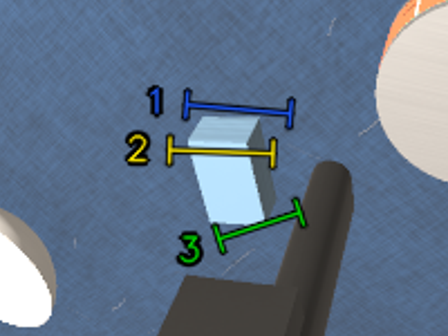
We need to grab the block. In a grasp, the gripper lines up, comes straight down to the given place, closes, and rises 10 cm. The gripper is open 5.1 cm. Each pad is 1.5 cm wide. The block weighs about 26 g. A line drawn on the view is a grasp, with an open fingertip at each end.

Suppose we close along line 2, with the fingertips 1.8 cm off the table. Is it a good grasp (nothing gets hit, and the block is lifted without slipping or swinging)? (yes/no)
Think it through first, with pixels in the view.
Open fingertips: (169, 150) and (273, 153)
Way in: clear.
The fingers overlap it by 0.3 cm from their tips.
Width at the pads: 2.8 cm
Once gripped, the pads press on it head-on.
Weight: about 26 g
Center of mass: (233, 171), 1.7 cm horizontally from the middle of where it's gripped
The pads can hold that.
Answer: yes
